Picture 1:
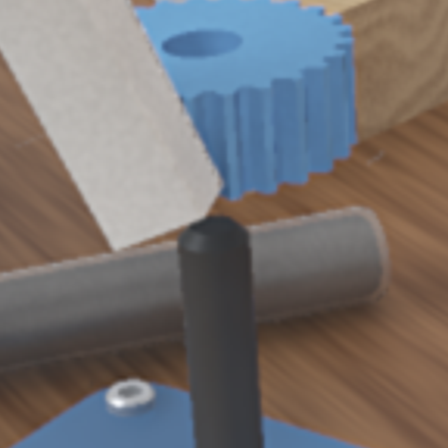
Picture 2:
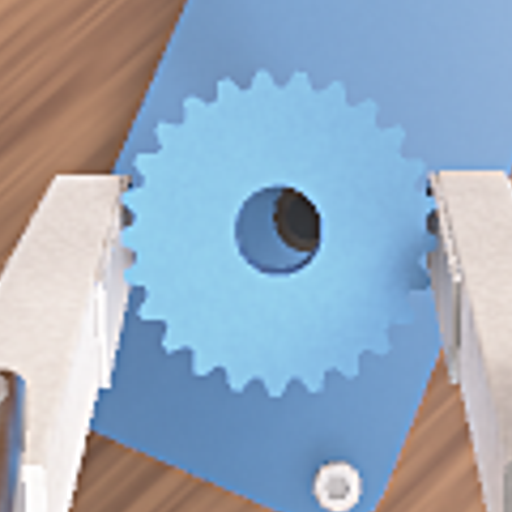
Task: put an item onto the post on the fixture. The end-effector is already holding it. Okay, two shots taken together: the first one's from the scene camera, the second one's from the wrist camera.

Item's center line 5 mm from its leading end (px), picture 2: (279, 228)
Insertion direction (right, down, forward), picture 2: [-0.01, 0.14, 0.99]
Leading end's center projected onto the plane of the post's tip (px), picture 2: (279, 223)
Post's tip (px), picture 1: (212, 224)
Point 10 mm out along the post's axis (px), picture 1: (205, 124)
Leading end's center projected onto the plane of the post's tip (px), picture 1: (214, 211)
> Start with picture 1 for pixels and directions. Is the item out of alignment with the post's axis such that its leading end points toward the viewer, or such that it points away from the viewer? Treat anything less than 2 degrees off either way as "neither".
neither
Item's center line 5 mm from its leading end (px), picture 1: (205, 92)
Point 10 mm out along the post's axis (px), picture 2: (311, 220)
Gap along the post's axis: 6.9 mm
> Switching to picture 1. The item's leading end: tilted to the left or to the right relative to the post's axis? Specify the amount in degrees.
Left, 0.2 degrees
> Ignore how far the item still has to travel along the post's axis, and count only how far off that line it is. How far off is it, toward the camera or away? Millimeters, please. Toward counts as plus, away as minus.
-2.9 mm
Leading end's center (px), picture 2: (279, 226)
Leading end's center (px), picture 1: (209, 143)
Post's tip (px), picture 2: (309, 217)
